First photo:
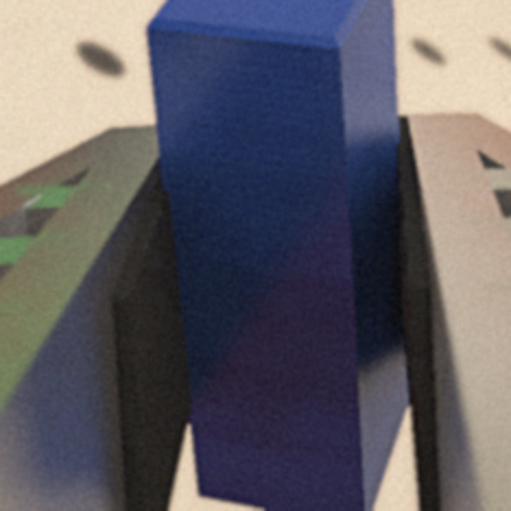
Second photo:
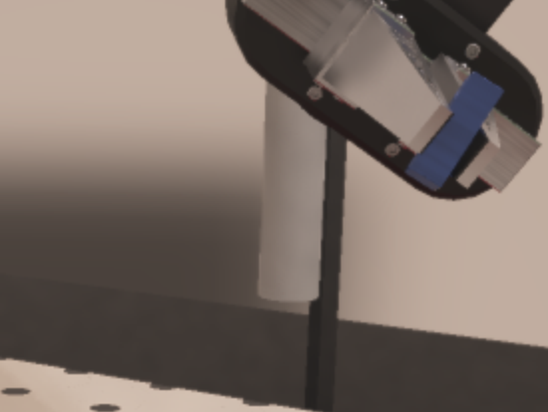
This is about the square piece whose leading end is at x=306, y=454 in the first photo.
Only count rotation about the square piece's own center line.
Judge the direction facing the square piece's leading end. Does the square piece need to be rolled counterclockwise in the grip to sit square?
no

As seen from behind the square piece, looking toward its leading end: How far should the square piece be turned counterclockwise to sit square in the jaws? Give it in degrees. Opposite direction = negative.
+17

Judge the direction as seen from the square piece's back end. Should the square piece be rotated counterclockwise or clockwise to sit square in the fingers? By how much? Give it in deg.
counterclockwise, 17°
